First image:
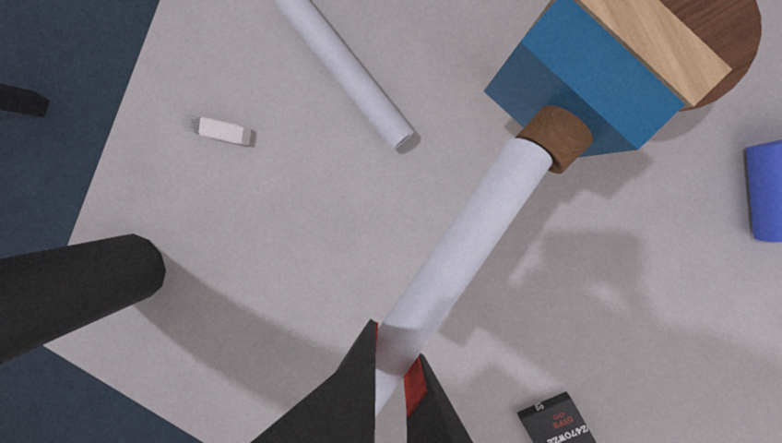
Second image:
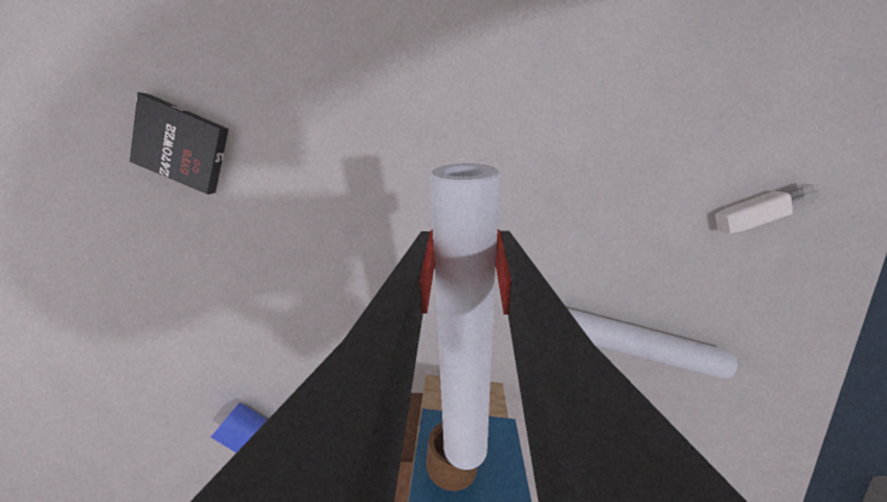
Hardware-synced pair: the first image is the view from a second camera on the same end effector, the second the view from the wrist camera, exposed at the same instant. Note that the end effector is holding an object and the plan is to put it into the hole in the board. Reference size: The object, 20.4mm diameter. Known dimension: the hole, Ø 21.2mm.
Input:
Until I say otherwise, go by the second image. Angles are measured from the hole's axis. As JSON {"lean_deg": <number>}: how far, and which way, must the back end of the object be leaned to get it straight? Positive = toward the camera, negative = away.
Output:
{"lean_deg": -10}
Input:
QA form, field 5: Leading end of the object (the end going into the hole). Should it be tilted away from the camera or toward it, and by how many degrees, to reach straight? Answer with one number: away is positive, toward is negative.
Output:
-10°
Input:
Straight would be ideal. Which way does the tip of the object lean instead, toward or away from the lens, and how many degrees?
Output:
Away from the lens, 10°
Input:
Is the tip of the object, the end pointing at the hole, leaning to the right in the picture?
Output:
Yes
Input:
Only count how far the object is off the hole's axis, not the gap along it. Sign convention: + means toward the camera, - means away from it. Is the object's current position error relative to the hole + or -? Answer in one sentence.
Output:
The error is +.
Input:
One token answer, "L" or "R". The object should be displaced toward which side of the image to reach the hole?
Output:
L
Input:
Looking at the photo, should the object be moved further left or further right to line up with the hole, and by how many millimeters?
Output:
Further left, 6 mm
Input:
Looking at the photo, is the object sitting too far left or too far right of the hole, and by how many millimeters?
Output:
Too far right, 6 mm
